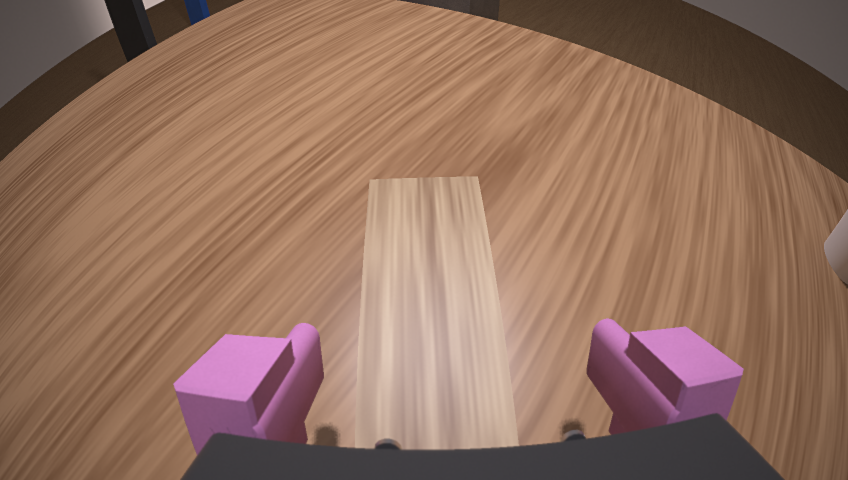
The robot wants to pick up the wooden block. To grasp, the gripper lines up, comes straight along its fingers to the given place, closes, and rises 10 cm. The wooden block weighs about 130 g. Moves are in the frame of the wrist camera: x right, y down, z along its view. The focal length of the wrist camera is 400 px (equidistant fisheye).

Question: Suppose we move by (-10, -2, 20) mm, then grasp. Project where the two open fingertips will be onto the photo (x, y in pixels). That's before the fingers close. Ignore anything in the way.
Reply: (308, 333) and (542, 332)

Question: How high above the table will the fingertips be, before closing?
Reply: 30 mm

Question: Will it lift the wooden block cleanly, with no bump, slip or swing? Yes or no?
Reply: Yes

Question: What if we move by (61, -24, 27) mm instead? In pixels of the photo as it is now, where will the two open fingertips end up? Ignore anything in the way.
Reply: (500, 273) and (688, 267)

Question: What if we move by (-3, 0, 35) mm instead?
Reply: (337, 330) and (549, 328)

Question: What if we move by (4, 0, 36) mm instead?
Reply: (354, 330) and (564, 327)

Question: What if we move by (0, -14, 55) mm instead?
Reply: (351, 289) and (542, 288)
